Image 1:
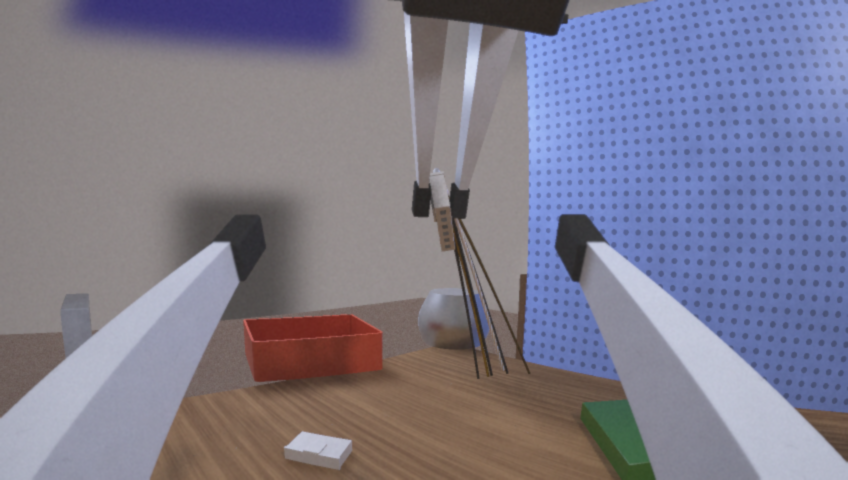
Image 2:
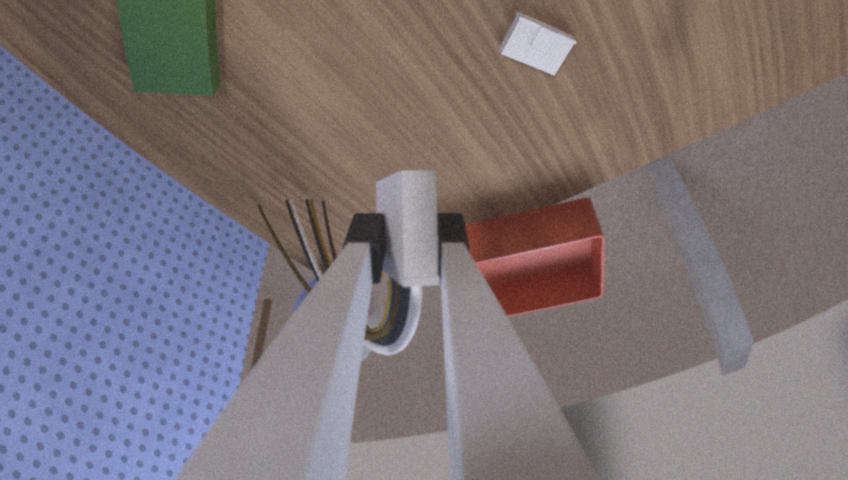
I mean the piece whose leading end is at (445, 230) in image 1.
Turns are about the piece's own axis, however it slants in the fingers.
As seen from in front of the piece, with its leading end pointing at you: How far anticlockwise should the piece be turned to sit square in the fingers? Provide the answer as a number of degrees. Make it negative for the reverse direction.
-16

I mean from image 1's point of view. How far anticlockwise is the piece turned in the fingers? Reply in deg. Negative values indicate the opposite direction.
16

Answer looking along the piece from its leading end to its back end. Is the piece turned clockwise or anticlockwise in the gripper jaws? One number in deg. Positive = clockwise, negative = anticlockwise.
-16

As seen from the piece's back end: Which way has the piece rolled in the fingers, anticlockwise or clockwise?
clockwise
